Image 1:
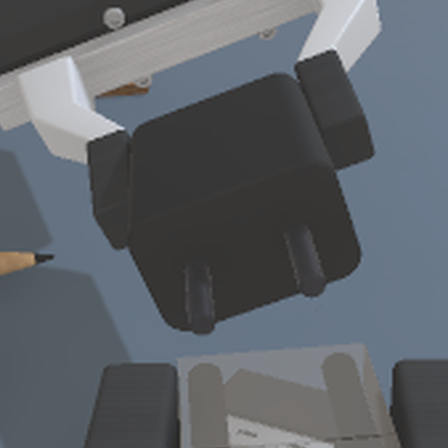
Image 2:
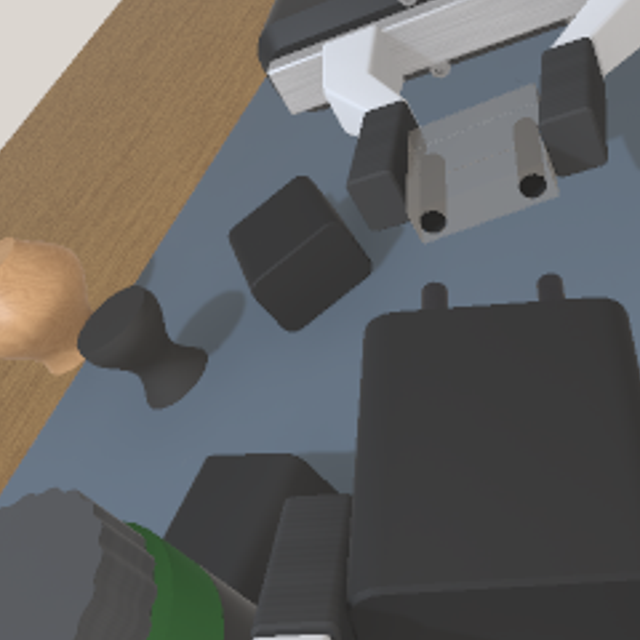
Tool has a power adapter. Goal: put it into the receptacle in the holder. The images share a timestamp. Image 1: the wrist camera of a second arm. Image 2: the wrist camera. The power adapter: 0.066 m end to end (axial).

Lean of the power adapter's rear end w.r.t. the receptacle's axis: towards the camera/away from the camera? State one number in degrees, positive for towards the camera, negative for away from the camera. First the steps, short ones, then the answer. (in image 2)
If it were straight, the power adapter would be seen about 39° from end-on
It's seen about 39° from end-on
Its rear end leans 39 - 39 = 0°
So: 0
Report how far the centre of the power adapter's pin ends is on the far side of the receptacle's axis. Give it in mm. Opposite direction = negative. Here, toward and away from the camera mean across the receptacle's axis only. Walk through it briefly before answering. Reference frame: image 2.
Image 2: leading end at (491, 286), receptacle at (482, 204)
Image 1: leading end at (257, 307), receptacle at (271, 371)
Let g be the gap along the axis, d the offset away from image 2's camera, and s the offset to the right in image 2
s ≈ 0.7 mm
In image 2 it looks 13.1 mm out along the axis: 0.56 g + 0.83 d = 13.1
In image 1 it looks 10.6 mm out along the axis: 0.6 g - 0.79 d - 0.14 s = 10.6
Solving: g = 20.4 mm, d = 2.0 mm
So: +2.0
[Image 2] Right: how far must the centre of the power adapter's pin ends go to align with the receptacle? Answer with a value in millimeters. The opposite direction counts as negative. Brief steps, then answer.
Leading end at (491, 286), receptacle at (482, 204)
Gap along the axis ≈ 20.4 mm
Pushed straight in, it lands at (486, 213)
Its miss has a component of 4.0 px right
Scale that way ≈ 5.6 px/mm
Offset = 4.0 / 5.6 = 0.7 mm
So: -0.7
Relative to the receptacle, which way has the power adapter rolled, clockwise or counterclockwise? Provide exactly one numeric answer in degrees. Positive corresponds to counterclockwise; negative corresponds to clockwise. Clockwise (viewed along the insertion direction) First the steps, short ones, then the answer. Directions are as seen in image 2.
Across its leading end, its midline runs from (422, 291) to (562, 280)
Matched to the receptacle, that would run from (427, 307) to (558, 263)
So it's rolled about 18° clockwise
So: -18
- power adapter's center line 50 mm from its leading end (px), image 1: (233, 178)
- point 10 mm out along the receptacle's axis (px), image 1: (264, 332)
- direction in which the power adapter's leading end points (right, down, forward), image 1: [0.10, 0.56, -0.83]
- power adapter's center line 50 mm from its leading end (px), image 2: (508, 531)
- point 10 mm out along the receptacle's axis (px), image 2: (484, 238)
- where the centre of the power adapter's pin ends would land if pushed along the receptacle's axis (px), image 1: (271, 383)
